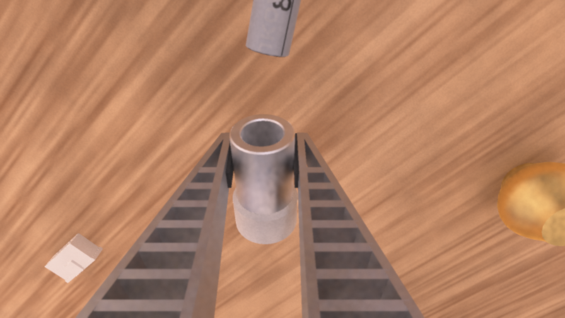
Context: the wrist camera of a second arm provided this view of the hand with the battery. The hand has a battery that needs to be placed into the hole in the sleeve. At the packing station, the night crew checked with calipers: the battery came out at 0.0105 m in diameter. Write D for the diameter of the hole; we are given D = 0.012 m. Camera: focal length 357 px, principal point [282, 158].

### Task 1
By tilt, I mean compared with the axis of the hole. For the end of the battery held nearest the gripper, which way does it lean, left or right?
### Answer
right

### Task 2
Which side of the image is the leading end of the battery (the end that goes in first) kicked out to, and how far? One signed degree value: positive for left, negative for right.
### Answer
13°

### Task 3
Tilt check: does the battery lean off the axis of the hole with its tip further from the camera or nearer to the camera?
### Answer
Nearer

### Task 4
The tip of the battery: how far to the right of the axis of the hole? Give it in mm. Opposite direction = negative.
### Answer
+2.1

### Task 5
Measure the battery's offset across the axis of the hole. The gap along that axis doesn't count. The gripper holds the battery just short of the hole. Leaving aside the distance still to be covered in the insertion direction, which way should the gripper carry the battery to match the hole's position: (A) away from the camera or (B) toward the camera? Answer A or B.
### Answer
B

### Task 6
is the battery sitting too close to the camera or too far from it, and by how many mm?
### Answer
too far from the camera, 0.9 mm

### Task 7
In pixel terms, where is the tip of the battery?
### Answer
[267, 51]

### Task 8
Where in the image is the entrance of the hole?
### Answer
[262, 132]

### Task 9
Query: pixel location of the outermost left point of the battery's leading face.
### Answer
[246, 47]

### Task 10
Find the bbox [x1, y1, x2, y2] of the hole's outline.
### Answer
[240, 119, 283, 145]

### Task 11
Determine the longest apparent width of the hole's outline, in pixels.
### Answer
43

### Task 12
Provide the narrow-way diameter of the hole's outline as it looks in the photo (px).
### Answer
26

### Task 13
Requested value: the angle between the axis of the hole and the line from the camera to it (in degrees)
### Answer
53

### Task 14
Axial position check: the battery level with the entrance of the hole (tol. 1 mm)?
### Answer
No

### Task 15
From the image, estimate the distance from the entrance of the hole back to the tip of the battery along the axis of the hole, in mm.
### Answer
23.2

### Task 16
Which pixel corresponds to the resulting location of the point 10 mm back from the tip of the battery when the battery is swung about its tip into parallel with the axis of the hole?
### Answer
[265, 8]

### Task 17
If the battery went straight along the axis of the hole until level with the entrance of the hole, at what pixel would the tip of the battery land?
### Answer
[269, 129]

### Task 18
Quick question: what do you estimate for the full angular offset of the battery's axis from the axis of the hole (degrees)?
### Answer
20
